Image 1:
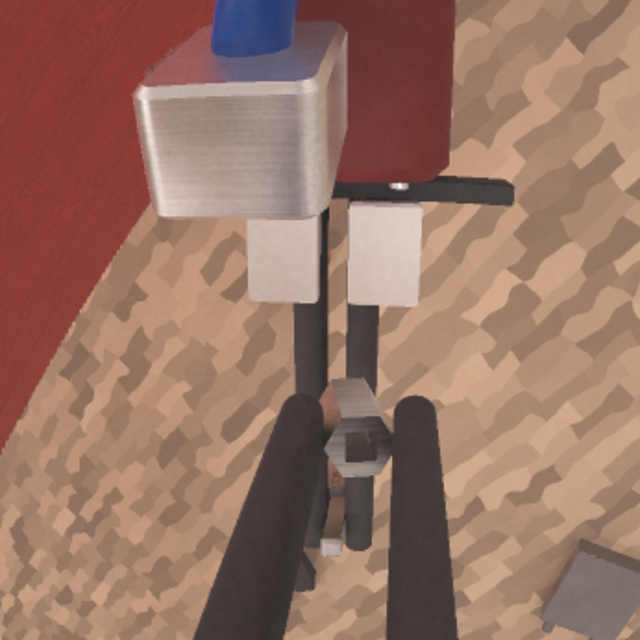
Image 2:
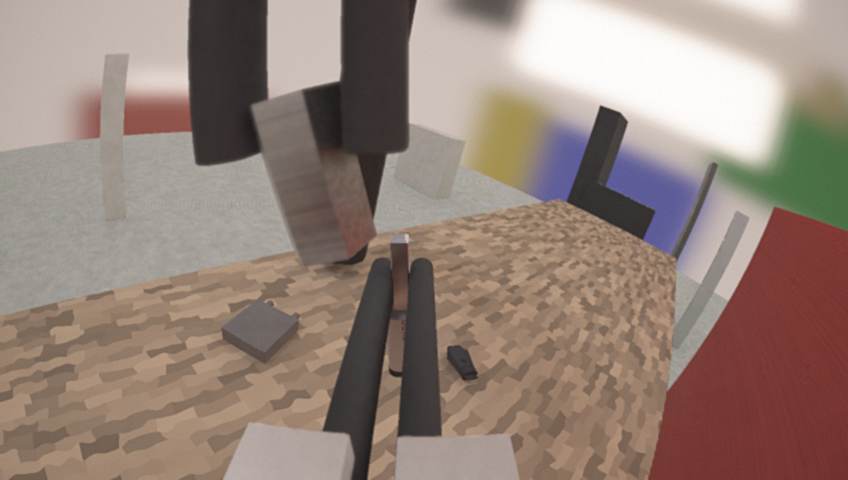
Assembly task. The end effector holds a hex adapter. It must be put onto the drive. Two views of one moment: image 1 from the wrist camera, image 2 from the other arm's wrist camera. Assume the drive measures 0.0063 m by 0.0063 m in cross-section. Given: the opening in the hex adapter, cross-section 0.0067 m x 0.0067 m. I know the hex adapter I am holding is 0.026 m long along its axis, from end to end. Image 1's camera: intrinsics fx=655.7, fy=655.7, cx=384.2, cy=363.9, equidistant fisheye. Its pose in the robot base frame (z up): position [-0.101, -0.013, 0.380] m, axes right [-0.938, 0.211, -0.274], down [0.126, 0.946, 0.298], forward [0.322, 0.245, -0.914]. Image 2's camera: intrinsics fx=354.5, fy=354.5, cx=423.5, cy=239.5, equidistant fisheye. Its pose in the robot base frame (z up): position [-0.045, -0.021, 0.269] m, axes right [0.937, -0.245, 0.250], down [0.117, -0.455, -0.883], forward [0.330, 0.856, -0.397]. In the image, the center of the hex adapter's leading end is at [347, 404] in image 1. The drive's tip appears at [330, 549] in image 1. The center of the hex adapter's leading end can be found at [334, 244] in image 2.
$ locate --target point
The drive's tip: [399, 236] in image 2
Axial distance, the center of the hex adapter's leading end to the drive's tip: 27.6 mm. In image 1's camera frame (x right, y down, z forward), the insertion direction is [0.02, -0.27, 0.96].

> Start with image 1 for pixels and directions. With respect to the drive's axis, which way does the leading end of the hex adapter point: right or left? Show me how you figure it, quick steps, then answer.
Leading end at [347, 404]
20 mm back along its center line: [357, 435]
If it were straight, that would be at [340, 435]
The difference has a component of 16.9 px right
At about 4.7 px/mm, that's 16.9 / 4.7 = 3.6 mm
Its rear end leans asin(3.6 / 20) = 10° that way, so its leading end points left
So: left
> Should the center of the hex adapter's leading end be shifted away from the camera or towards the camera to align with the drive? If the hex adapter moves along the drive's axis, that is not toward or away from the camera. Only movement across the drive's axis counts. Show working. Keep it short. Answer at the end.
Image 1: leading end at [347, 404], drive at [330, 549]
Image 2: leading end at [334, 244], drive at [399, 236]
Let g be the gap along the axis, d the offset away from image 1's camera, and s the offset to the right in image 1
s ≈ -3.3 mm
In image 1 it looks -35.0 mm out along the axis: 0.54 g + 0.84 d + 0.01 s = -35.0
In image 2 it looks -1.1 mm out along the axis: 0.9 g + 0.43 d + 0.11 s = -1.1
Solving: g = 27.5 mm, d = -59.3 mm
So: away
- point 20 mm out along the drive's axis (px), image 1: [324, 585]
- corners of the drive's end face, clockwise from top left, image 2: [392, 232], [407, 232], [406, 239], [391, 239]
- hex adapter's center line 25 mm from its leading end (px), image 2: [293, 100]
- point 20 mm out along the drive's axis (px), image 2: [397, 181]
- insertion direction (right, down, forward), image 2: [0.00, 0.89, 0.46]
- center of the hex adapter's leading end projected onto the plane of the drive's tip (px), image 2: [352, 358]
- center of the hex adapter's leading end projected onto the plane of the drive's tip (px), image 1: [355, 372]
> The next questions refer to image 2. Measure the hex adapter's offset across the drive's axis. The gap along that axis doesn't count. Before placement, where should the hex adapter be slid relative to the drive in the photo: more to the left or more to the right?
It should be slid more to the right.
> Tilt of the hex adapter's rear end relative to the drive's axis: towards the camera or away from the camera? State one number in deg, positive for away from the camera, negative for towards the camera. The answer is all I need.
2
